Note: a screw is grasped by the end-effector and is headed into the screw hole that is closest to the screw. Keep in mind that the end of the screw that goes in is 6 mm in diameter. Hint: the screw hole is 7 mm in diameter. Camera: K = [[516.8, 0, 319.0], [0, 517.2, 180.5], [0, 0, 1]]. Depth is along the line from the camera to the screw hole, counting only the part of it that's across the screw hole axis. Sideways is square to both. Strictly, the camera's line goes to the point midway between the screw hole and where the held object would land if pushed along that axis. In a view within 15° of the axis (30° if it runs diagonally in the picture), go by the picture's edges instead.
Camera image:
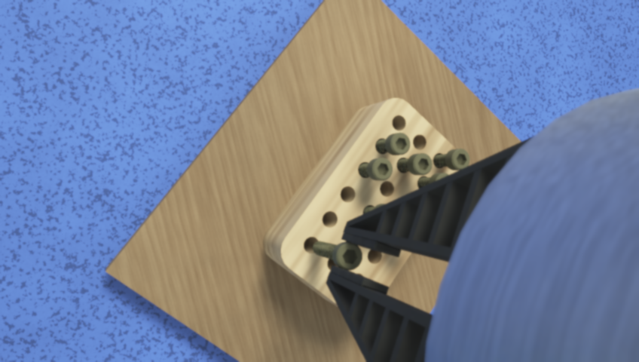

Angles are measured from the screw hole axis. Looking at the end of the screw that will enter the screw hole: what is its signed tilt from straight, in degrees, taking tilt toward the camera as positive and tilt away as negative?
-7°
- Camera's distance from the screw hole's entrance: 21.9 cm
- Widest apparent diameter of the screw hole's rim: 17 px
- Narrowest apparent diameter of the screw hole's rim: 16 px
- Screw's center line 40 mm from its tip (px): (347, 255)
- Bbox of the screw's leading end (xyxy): [312, 241, 325, 255]
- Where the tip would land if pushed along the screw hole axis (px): (316, 247)
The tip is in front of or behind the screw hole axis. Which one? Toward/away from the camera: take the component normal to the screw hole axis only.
Behind
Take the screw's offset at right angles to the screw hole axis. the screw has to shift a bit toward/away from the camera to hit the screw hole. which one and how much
toward, 2.6 mm
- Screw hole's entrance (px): (311, 245)
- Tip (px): (319, 248)
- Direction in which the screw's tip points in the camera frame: [-0.24, 0.06, 0.97]
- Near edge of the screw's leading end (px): (312, 245)
